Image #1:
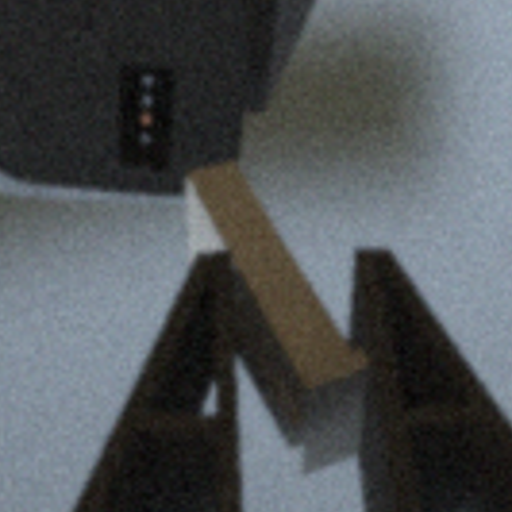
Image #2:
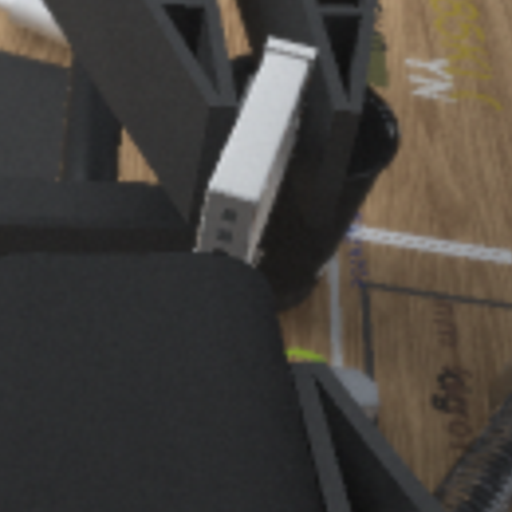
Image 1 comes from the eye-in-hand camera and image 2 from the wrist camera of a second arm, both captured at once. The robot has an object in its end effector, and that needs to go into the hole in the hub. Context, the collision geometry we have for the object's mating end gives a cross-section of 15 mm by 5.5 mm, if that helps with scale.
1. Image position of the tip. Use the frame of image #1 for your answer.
[211, 212]
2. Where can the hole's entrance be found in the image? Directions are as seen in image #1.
[145, 119]
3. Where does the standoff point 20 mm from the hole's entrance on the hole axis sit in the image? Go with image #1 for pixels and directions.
[137, 254]
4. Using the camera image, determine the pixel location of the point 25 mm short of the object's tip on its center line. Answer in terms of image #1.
[317, 395]
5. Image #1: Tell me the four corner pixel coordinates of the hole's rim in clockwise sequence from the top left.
[120, 64], [176, 69], [170, 169], [117, 165]
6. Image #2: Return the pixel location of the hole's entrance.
[159, 340]
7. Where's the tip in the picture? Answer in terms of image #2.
[222, 245]
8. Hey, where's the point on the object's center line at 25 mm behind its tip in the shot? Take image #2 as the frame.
[275, 112]
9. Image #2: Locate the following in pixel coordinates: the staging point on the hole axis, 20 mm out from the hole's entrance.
[145, 210]
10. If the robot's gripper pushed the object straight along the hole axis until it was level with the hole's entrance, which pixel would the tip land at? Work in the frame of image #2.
[235, 319]
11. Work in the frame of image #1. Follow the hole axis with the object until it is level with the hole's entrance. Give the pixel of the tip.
[211, 142]
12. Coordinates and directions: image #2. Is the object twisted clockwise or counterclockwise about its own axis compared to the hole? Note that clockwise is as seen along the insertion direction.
Counterclockwise
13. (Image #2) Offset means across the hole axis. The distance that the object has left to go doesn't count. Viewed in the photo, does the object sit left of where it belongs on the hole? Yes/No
No
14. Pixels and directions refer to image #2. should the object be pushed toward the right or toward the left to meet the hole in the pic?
toward the left
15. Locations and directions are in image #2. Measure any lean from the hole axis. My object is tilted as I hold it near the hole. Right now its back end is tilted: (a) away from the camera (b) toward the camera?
a
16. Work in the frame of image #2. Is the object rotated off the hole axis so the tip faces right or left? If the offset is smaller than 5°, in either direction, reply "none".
Left
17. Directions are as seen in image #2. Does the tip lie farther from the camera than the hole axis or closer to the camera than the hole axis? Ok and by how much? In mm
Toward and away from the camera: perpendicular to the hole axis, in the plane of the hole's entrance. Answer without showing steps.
Closer, 2 mm
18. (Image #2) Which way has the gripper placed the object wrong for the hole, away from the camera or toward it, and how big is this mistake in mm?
Toward the camera, 2 mm.
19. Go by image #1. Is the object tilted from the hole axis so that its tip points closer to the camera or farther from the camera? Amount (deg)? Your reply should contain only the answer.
Closer, 1°
